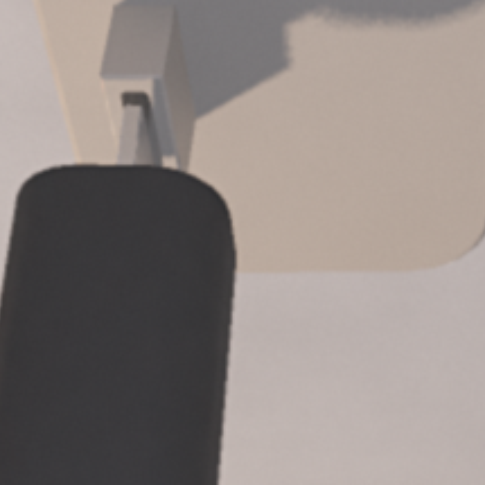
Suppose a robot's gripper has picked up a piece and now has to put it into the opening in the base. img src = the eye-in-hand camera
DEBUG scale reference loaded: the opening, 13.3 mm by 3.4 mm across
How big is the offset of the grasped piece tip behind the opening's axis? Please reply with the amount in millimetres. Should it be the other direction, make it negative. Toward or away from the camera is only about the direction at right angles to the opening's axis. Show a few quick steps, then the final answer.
Leading end at (140, 139), opening at (143, 136)
Gap along the axis ≈ 2.2 mm
Pushed straight in, it lands at (142, 126)
Its miss has a component of 9.4 px toward the viewer
Scale that way ≈ 6.46 px/mm
Offset = 9.4 / 6.46 = 1.5 mm
Final answer: -1.5
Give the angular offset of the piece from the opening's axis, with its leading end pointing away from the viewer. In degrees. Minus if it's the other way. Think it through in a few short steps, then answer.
If it were straight, the piece would be seen about 42° from end-on
It's seen about 50° from end-on
Its rear end leans 50 - 42 = 8° away from the viewer, so its leading end points toward the viewer
Final answer: -8
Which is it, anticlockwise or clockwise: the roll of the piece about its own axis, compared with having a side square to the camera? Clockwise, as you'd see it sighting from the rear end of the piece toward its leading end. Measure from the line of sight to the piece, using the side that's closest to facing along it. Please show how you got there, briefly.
Across its leading end, its midline runs from (131, 139) to (149, 139)
Square to the camera, that would run from (131, 137) to (149, 140)
So it's rolled about 13° anticlockwise
Final answer: Anticlockwise
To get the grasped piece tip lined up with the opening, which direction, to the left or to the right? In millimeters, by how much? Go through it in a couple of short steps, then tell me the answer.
Leading end at (140, 139), opening at (143, 136)
Gap along the axis ≈ 2.2 mm
Pushed straight in, it lands at (142, 126)
Its miss has a component of 2.3 px to the left
Scale that way ≈ 8.63 px/mm
Offset = 2.3 / 8.63 = 0.3 mm
Final answer: Right, 0.3 mm
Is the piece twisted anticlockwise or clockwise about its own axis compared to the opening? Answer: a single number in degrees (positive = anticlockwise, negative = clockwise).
-2
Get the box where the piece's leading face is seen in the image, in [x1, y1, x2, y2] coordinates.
[124, 105, 155, 171]
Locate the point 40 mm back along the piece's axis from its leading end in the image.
(105, 435)
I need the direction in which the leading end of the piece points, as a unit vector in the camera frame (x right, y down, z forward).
[0.03, -0.90, 0.44]
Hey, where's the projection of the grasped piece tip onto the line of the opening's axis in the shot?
(141, 149)
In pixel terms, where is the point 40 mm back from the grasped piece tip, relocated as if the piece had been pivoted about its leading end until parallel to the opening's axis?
(92, 403)
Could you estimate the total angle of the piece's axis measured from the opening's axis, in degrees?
8°
